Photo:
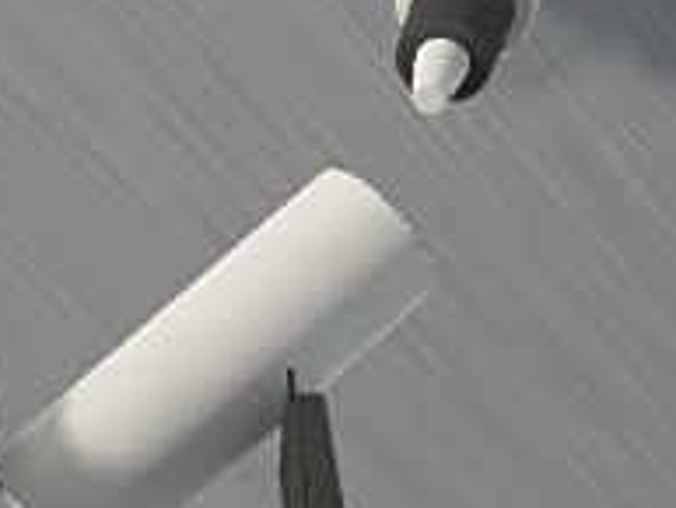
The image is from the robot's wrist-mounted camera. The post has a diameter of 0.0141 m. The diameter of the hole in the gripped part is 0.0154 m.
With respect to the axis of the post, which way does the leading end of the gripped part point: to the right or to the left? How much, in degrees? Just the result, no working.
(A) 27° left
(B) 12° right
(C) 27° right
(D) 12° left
C
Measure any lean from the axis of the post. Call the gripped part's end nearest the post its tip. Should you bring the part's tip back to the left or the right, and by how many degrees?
The left, 27°
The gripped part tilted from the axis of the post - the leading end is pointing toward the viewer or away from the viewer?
toward
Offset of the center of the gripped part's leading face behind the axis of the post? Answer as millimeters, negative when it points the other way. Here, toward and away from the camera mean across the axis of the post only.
1.4
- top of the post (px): (428, 100)
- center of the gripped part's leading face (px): (376, 233)
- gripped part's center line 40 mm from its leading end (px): (124, 453)
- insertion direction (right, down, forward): [0.34, -0.75, 0.57]
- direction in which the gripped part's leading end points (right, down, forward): [0.74, -0.65, 0.14]
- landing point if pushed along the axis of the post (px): (424, 108)
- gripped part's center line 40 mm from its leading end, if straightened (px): (278, 489)
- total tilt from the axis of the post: 35°
